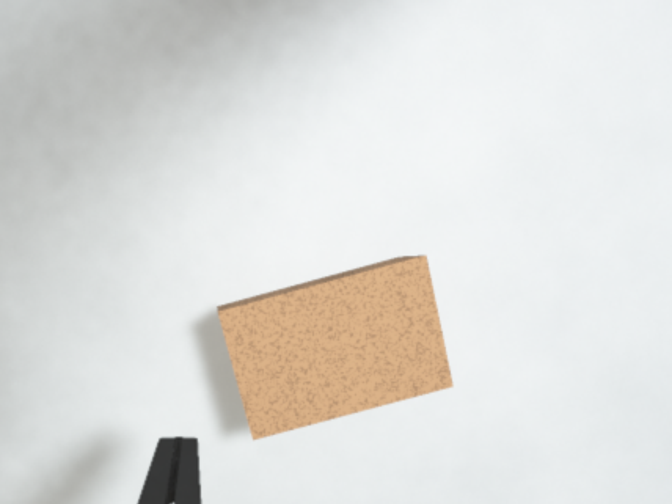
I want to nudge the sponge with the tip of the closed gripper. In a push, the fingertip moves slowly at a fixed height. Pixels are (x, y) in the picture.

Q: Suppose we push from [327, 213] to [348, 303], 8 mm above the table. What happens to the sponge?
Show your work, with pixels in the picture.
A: In the picture, it goes mostly down.
The center of mass is at [329, 344].
The push's line passes right of the center of mass.
Pushing down, right of the center of mass, turns it clockwise.
Answer: It slides, and turns clockwise by about 20° (seen from above).
